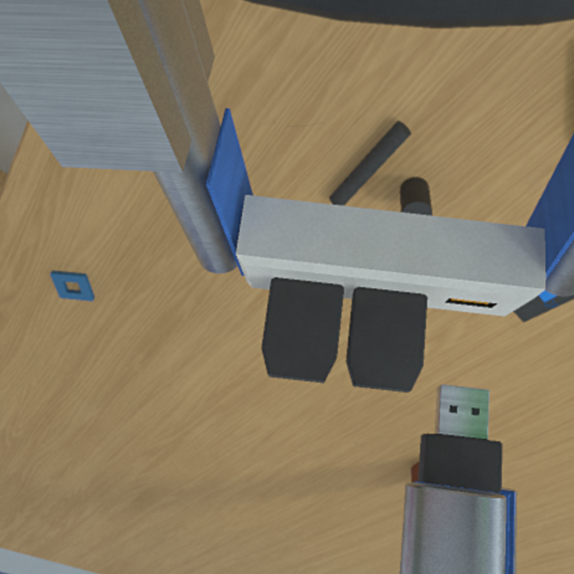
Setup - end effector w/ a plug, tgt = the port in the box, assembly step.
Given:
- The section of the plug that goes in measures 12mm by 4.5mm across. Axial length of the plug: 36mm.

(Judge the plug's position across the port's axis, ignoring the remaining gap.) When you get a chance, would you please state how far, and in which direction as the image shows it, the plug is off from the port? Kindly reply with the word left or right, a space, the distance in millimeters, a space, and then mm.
left 1.0 mm

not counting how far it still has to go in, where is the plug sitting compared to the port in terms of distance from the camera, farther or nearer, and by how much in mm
farther, 2.9 mm
